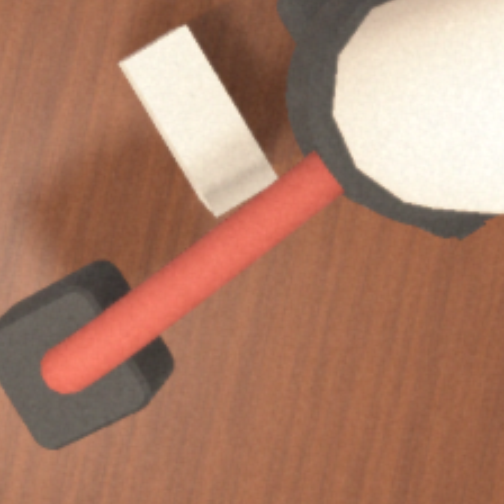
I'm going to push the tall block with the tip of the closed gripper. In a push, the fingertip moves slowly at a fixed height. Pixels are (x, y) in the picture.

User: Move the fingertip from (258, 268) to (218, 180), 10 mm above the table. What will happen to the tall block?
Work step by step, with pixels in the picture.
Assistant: In the picture, it goes mostly up.
The center of mass is at (193, 117). Projected to the push's height, it's at (188, 115).
The push's line passes through the center of mass.
Pushing up, through the center of mass, slides it with almost no turn.
Answer: It slides along with almost no turn.
